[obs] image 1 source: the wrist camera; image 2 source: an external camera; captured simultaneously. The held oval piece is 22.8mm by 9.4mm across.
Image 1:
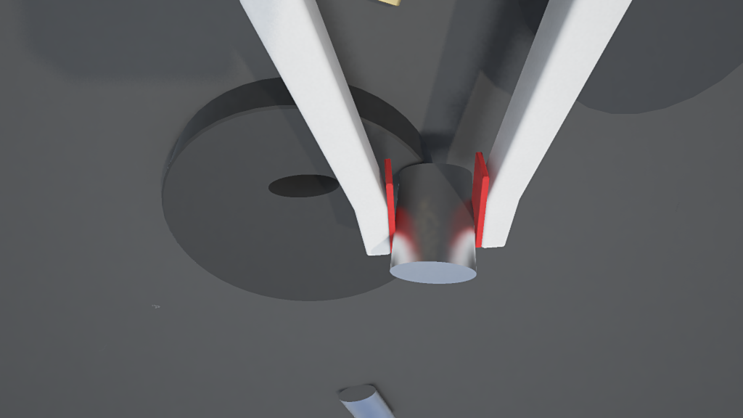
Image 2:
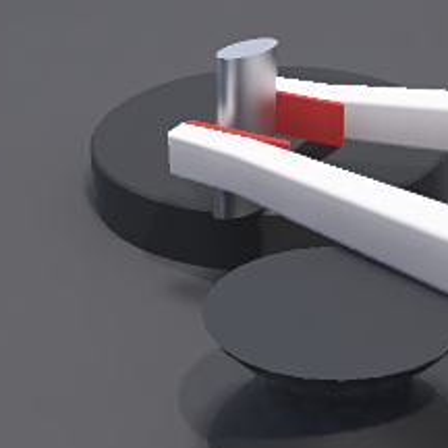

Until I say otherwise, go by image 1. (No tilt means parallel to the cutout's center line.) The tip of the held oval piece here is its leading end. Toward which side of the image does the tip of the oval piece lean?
Right
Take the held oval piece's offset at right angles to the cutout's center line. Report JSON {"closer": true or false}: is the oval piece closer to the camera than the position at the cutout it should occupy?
{"closer": true}
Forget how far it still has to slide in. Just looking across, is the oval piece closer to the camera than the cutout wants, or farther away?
closer
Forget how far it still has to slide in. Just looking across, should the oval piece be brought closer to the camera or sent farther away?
farther away
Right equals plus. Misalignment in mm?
42.3 mm
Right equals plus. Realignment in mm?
-42.3 mm
